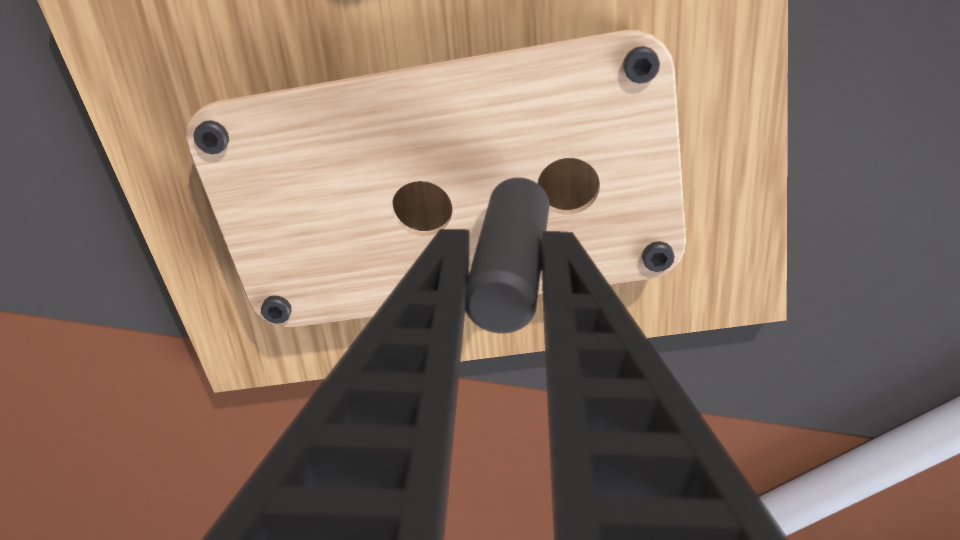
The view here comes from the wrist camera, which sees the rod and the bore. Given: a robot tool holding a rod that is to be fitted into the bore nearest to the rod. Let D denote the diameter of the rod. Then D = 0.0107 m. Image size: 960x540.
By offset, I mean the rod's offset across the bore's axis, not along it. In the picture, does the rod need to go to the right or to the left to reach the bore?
It needs to go to the right.

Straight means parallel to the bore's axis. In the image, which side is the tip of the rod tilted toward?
Right

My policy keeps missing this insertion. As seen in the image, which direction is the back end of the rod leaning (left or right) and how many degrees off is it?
Left, 5 degrees

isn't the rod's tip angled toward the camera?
no
